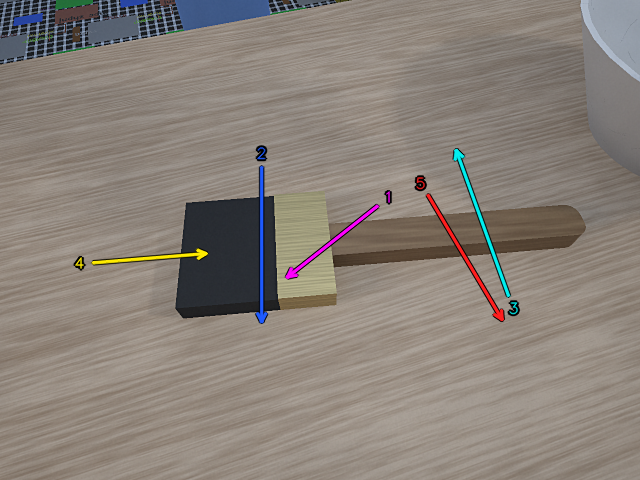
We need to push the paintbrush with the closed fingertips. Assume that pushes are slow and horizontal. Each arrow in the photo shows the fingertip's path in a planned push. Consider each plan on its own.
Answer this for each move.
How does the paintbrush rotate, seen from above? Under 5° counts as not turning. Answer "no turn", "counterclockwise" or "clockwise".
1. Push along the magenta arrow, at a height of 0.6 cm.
no turn
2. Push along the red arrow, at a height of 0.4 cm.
clockwise
